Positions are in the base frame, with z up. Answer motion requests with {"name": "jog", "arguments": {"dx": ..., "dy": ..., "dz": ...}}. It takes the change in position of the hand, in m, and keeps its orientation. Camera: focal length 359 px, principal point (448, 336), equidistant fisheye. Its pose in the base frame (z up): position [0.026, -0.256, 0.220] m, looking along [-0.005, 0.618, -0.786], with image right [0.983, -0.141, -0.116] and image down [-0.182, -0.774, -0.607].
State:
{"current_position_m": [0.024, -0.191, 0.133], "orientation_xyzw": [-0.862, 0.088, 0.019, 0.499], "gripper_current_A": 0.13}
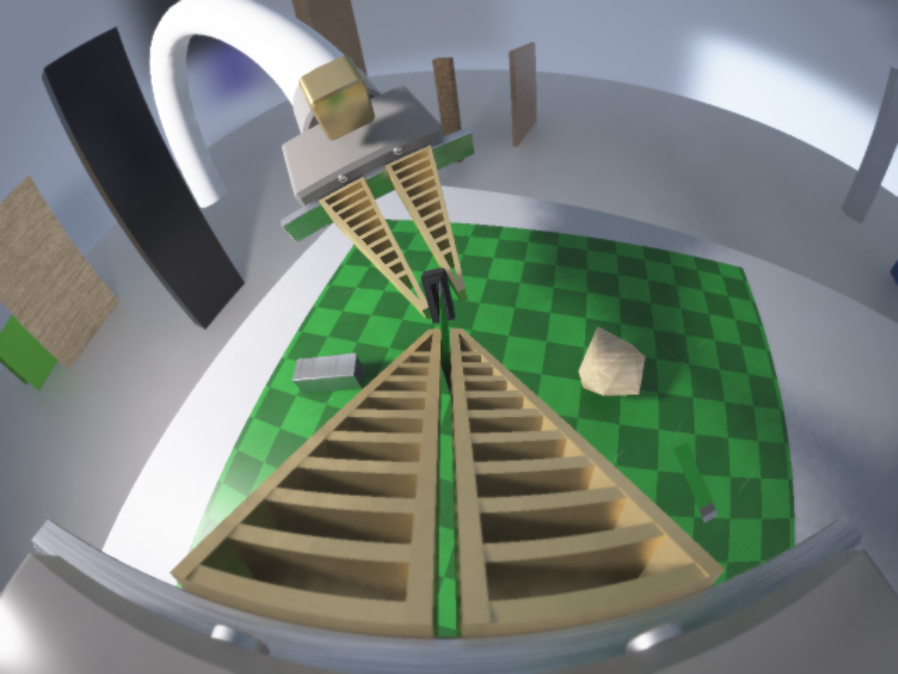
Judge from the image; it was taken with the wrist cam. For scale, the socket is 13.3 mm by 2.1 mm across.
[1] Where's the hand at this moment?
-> [0.024, -0.191, 0.133]

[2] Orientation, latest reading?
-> [-0.862, 0.088, 0.019, 0.499]
